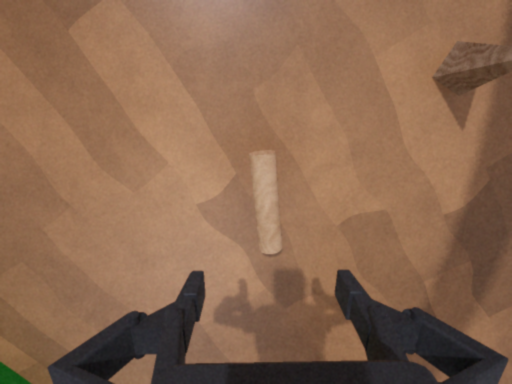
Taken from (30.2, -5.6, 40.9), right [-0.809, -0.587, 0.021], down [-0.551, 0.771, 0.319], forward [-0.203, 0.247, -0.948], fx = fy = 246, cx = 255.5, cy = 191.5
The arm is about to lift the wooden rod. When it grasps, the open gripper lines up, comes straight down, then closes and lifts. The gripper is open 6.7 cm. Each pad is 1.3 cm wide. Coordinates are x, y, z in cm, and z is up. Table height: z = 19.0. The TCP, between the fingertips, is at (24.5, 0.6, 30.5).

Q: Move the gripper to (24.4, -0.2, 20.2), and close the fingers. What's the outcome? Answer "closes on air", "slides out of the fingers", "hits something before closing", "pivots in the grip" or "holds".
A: holds

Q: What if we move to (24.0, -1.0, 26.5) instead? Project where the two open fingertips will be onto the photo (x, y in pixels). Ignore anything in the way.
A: (234, 229) and (336, 228)

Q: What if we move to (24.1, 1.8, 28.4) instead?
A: (206, 276) and (317, 275)

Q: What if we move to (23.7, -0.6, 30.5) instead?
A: (231, 273) and (363, 272)

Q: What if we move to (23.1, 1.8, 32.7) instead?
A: (208, 348) and (356, 346)

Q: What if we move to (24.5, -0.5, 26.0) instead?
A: (225, 227) and (324, 226)

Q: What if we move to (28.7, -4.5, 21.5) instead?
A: (214, 133) and (301, 133)

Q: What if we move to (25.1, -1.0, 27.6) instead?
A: (219, 227) and (330, 227)
